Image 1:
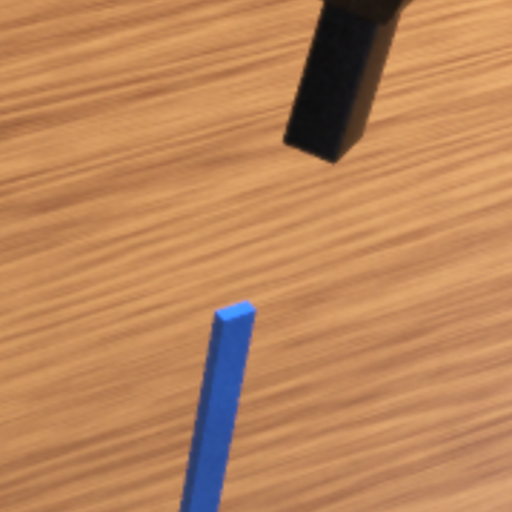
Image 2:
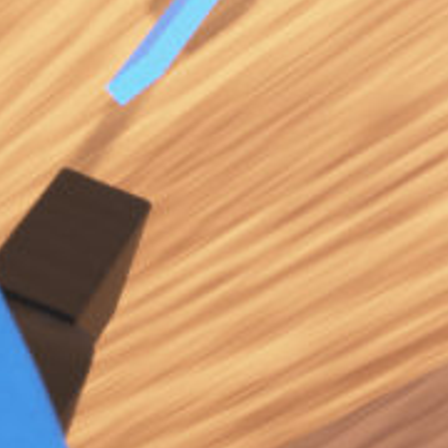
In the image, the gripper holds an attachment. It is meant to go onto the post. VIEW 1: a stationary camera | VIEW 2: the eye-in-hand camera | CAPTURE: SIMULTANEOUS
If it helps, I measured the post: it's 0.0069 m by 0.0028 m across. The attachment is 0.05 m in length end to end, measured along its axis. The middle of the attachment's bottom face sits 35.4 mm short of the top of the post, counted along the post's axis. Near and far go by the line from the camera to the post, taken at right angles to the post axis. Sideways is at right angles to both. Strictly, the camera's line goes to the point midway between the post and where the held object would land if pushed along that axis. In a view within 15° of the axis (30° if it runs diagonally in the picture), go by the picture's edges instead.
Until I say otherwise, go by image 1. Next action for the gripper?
Tilt the attachment's rear end 5 degrees left and 8 degrees closer to the camera, pivoting on its leading end. Roll it 30 degrees clockwise, as seen from its rear end. Shift the attachment 9 mm left and 2 mm closer to the camera. Then slide it straight on.
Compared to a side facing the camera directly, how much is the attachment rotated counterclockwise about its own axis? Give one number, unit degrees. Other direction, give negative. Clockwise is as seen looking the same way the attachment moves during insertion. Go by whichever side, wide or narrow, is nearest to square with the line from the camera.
-14
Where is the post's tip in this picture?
(235,310)
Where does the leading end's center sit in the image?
(322,140)
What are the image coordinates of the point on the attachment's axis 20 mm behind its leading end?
(355,30)
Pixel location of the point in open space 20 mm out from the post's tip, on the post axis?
(253,215)
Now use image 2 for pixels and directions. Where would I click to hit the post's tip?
(133,81)
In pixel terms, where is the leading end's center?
(88,241)
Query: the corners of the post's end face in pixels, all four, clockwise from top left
(105,87), (144,56), (161,74), (121,105)
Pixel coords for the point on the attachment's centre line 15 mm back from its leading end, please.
(41,309)
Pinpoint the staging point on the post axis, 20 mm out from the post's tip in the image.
(66,168)
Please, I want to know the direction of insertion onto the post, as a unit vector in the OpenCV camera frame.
[0.40, -0.54, 0.74]
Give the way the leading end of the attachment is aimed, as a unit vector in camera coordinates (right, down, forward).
[0.32, -0.43, 0.84]
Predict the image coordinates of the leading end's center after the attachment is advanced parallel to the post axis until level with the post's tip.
(206,74)
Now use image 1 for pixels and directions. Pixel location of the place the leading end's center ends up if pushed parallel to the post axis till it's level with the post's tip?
(287,313)
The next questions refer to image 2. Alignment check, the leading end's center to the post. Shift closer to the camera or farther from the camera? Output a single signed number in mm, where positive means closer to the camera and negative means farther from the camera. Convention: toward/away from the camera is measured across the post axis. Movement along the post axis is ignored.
-7
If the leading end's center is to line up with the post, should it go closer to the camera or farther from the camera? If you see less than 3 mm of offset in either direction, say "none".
farther
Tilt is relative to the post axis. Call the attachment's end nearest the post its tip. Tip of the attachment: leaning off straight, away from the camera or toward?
Away
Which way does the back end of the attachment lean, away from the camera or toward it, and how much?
Toward the camera, 10 degrees.
